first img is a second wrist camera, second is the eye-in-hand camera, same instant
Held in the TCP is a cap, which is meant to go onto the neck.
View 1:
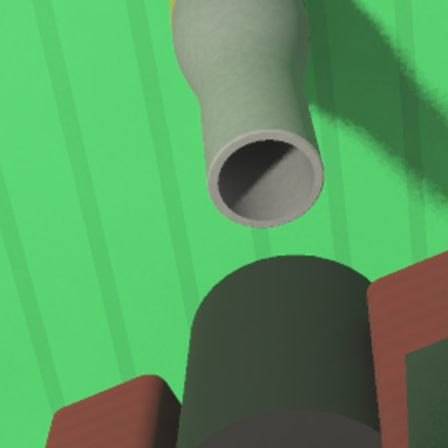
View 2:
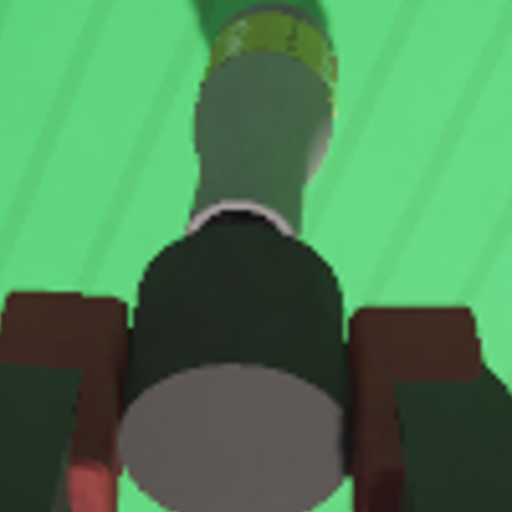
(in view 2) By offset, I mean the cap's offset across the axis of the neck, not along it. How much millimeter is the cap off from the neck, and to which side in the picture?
0.7 mm to the right
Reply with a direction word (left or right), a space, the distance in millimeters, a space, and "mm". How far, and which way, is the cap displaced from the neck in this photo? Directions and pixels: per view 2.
right 0.7 mm
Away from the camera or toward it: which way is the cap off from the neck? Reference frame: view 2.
toward
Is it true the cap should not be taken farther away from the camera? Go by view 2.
No
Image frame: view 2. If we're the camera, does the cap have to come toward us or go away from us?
away from us
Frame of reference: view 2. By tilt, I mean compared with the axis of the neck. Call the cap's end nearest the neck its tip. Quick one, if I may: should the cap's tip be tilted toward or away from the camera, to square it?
Away
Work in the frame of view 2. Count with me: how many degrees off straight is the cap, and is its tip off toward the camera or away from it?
6 degrees, toward the camera.
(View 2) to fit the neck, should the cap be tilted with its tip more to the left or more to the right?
right
